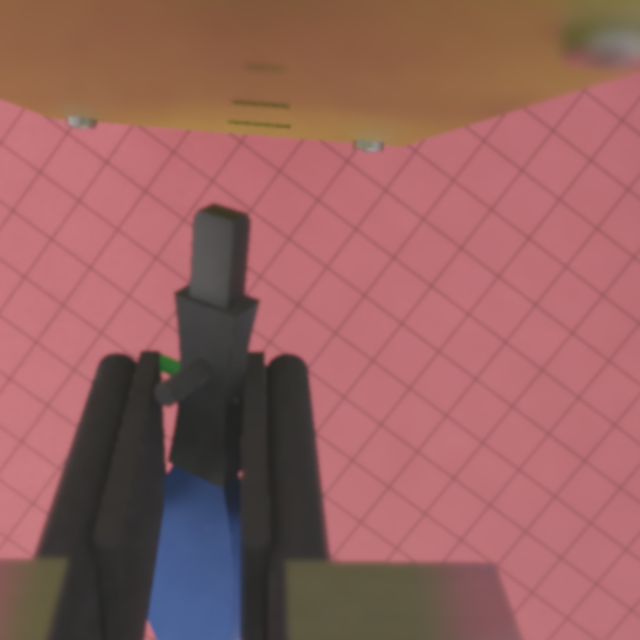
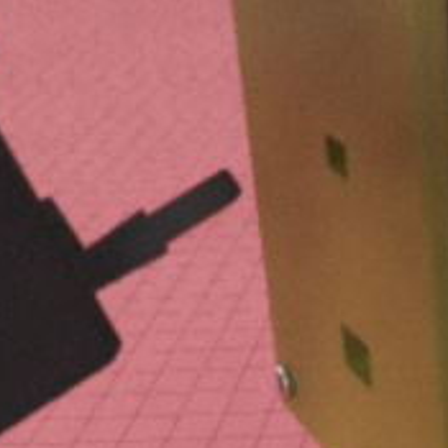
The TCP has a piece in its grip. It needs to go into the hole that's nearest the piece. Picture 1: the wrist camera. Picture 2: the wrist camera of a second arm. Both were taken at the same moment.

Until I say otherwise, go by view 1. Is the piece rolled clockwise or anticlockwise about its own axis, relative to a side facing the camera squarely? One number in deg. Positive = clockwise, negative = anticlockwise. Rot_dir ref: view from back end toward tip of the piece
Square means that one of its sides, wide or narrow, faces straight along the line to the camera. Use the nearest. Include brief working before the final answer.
Across its tip, its midline runs from (205, 206) to (240, 217)
Square to the camera, that would run from (201, 210) to (243, 213)
So it's rolled about 32° anticlockwise
So: -32
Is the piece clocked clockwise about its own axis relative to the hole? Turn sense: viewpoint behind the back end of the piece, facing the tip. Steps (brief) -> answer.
Across its tip, its midline runs from (205, 206) to (240, 217)
Matched to the hole, that would run from (201, 209) to (243, 213)
So it's rolled about 30° anticlockwise
So: No
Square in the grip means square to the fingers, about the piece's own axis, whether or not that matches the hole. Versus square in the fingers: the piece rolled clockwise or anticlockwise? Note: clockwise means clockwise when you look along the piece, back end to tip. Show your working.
Across its tip, its midline runs from (205, 206) to (240, 217)
Square in the fingers, that would run from (201, 210) to (243, 213)
So it's rolled about 32° anticlockwise
So: Anticlockwise
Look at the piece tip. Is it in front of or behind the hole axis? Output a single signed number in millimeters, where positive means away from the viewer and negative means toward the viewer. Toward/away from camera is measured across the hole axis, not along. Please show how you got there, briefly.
View 1: tip at (222, 211), hole at (261, 104)
View 2: tip at (234, 182), hole at (336, 156)
Let g be the gap along the axis, d the offset away from view 1's camera, and s the offset to the right in view 1
s ≈ -2.7 mm
In view 1 it looks 9.8 mm out along the axis: 0.99 g + 0.1 d = 9.8
In view 2 it looks 0.2 mm across the axis (down is positive): 0.93 d + 0.37 s = 0.2
Solving: g = 9.8 mm, d = 1.3 mm
So: 1.3
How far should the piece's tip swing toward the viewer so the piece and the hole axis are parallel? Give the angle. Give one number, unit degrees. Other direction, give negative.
-20
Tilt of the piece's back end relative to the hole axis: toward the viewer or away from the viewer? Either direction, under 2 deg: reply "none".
Away
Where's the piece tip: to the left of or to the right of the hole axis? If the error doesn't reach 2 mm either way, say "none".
Left
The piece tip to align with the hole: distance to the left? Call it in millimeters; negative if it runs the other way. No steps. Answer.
-2.7
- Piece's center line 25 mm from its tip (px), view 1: (207, 432)
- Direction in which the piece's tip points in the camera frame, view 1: [0.07, -0.88, -0.47]
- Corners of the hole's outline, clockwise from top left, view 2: (324, 131), (344, 145), (348, 181), (327, 166)
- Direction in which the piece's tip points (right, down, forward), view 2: [0.78, -0.52, 0.34]
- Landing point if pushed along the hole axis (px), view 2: (326, 160)
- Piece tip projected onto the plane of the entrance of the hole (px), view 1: (231, 103)
